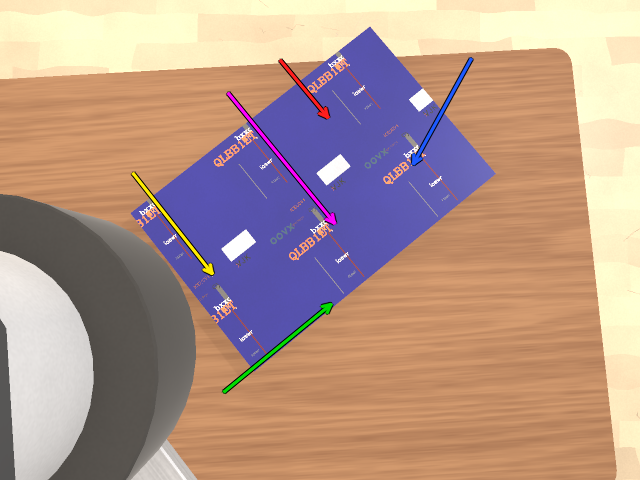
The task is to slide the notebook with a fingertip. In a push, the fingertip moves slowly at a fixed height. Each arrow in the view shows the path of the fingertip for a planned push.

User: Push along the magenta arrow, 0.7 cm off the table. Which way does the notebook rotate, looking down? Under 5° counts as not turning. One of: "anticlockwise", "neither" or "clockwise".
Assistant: neither
